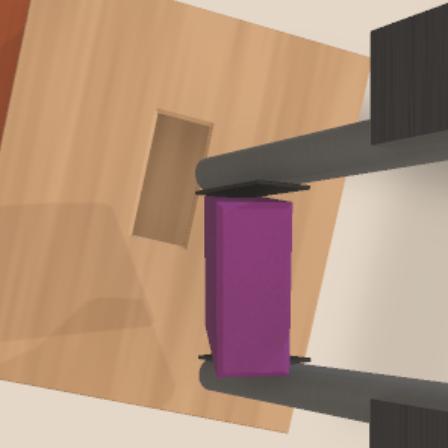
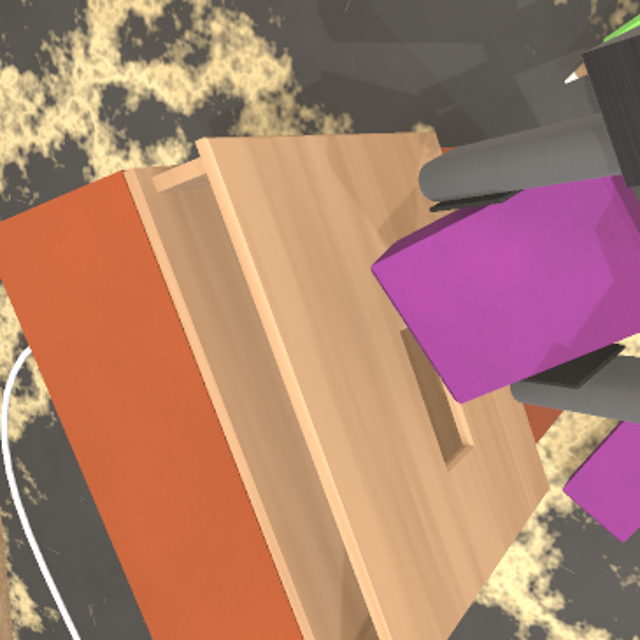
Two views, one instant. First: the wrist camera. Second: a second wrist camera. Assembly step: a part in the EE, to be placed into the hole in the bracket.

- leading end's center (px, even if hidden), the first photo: (231, 261)
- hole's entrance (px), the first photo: (171, 179)
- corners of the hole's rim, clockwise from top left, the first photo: (158, 112), (210, 125), (183, 246), (131, 234)
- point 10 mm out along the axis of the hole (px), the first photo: (172, 174)
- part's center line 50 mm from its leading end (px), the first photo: (254, 291)
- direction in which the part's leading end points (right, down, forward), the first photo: [-0.11, -0.21, 0.97]
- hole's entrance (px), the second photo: (438, 390)
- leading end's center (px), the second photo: (423, 324)
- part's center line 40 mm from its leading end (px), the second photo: (590, 247)
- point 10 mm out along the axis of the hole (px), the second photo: (474, 382)
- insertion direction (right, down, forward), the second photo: [-0.90, 0.22, 0.37]
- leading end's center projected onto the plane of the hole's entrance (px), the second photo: (372, 338)
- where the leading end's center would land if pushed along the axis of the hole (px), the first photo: (225, 262)

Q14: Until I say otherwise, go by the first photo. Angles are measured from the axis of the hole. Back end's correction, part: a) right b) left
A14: a

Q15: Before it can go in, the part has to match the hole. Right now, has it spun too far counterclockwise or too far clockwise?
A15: counterclockwise

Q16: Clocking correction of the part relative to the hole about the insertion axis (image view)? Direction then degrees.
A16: CW 13 deg

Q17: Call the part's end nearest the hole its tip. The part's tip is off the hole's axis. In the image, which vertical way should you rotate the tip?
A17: Down

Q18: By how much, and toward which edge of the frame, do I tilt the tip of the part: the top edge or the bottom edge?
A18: 8° toward the bottom edge

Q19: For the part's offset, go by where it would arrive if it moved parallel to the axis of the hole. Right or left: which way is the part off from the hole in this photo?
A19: It's off to the right.

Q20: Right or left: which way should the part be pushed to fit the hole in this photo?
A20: It should be pushed to the left.

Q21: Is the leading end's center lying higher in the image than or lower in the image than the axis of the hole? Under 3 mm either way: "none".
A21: lower

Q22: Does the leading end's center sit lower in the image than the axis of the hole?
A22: yes
